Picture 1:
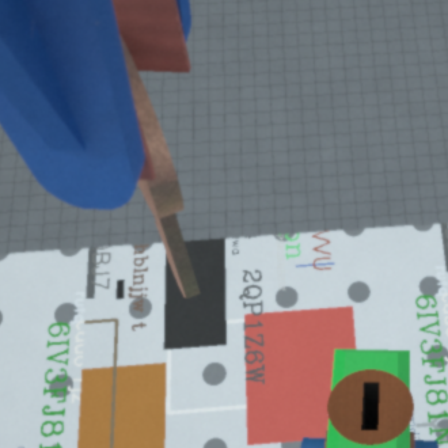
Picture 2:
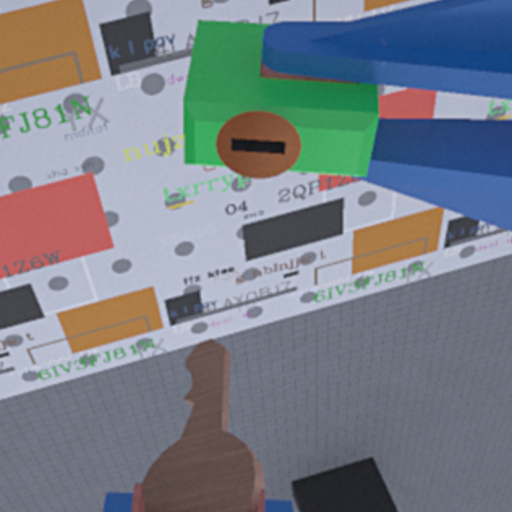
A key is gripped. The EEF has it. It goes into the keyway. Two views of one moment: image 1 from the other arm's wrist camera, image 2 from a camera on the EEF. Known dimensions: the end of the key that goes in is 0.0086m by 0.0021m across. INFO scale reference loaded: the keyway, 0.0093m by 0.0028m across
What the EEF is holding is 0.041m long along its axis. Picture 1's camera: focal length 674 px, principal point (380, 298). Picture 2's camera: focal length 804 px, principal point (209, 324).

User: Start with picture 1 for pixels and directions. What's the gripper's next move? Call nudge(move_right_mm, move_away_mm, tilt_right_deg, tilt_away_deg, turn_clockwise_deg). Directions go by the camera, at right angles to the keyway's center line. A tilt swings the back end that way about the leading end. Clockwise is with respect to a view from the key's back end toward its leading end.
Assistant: nudge(24.7, -13.4, -1, 3, 30)
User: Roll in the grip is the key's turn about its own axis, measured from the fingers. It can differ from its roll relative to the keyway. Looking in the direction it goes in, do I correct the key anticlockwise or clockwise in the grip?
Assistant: clockwise
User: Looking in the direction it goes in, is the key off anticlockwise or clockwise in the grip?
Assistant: anticlockwise
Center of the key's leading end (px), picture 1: (187, 287)
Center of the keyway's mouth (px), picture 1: (370, 405)
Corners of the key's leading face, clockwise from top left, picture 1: (177, 284), (191, 279), (197, 291), (183, 296)
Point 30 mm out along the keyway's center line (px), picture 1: (368, 290)
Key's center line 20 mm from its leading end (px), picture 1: (155, 190)
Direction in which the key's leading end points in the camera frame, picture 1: [-0.03, 0.60, 0.80]
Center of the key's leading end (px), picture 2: (207, 343)
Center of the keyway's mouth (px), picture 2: (258, 146)
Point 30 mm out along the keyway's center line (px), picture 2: (246, 277)
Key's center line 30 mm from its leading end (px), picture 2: (198, 493)
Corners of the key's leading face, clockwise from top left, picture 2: (198, 342), (211, 338), (216, 344), (204, 348)
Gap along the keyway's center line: 22 mm
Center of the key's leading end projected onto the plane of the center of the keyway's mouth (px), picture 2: (218, 253)
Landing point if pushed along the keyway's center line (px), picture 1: (215, 370)
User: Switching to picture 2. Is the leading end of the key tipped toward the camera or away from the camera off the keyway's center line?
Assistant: Away
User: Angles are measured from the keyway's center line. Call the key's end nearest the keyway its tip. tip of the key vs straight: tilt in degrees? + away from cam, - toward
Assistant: +2°
